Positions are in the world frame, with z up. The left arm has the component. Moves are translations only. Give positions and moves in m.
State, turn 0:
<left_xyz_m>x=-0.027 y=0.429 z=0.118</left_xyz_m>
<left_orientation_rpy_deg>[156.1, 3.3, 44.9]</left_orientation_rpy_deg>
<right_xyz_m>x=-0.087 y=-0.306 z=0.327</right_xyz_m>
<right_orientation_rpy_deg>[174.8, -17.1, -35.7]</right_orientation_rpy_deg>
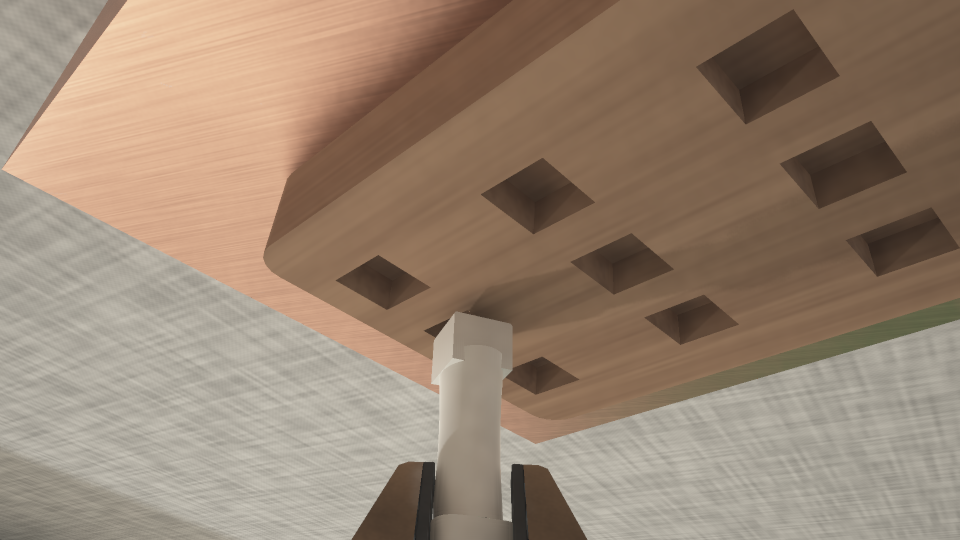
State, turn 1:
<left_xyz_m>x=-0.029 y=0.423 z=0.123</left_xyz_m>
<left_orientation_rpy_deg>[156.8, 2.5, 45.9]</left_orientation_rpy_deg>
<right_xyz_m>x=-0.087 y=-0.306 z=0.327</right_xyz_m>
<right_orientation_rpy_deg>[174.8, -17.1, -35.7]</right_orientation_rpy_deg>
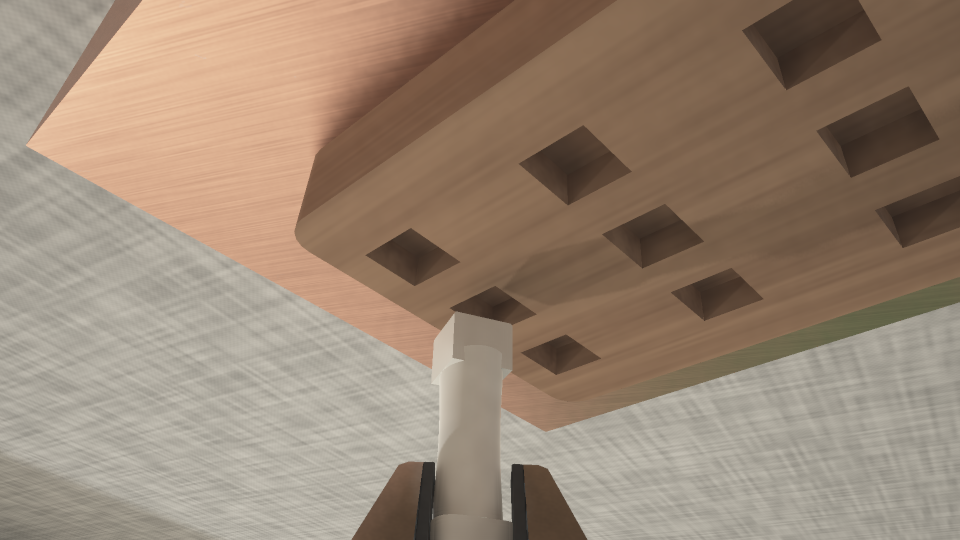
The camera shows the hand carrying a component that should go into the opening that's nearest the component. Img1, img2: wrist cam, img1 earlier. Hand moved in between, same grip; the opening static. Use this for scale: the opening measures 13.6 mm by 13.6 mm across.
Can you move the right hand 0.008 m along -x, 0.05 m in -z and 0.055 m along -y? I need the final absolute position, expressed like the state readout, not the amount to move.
x=-0.095 y=-0.361 z=0.277
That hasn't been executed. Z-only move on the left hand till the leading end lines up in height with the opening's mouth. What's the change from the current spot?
x=0.000 y=0.000 z=-0.008
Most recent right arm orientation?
[174.8, -17.1, -35.7]
